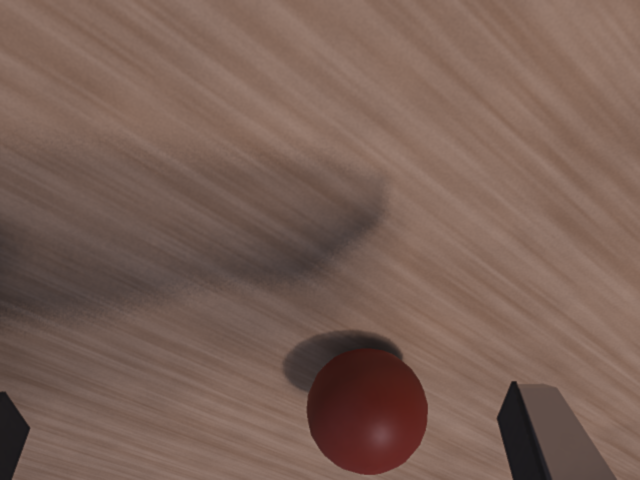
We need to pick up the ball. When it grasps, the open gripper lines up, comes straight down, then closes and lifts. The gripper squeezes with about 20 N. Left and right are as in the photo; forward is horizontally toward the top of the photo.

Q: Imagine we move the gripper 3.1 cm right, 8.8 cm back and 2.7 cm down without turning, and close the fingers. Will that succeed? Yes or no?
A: No

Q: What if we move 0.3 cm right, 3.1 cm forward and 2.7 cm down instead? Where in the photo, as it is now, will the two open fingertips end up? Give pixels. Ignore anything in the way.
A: [27, 198] and [521, 191]
